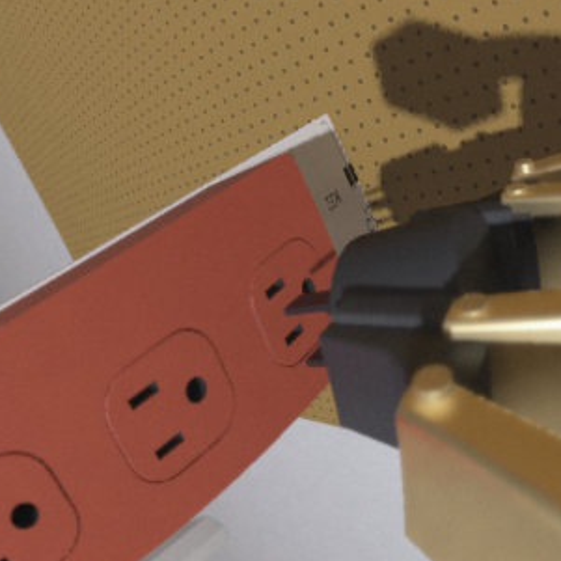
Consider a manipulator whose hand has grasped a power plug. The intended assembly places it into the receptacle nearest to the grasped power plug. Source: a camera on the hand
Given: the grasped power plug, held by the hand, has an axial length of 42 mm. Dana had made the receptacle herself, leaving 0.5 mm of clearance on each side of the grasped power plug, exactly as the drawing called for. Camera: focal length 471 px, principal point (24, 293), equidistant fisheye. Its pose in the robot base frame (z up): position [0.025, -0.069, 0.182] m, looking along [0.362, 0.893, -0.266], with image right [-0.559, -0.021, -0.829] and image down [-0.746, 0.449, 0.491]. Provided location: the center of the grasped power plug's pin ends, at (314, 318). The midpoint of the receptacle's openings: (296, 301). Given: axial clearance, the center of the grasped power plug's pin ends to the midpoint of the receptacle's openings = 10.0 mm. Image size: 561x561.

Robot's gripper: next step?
Tilt the power plug's tail end 2° down in the image, pivoting on its tip. Move the power plug 4 mm up in the image and 5 mm away from the camera. Then slide it straight in.
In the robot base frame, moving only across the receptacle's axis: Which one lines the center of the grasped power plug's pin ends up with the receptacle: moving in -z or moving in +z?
-z
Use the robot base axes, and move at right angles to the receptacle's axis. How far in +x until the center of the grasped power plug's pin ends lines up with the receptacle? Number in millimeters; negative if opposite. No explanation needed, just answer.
1
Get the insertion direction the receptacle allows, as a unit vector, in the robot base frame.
[0.44, 0.90, 0.00]
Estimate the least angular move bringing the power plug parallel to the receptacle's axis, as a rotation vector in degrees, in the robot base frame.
[0, 0, -3]
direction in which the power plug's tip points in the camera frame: [-0.24, 0.12, 0.96]
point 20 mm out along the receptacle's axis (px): (361, 295)
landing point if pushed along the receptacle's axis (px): (283, 320)
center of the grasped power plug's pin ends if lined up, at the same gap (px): (327, 298)
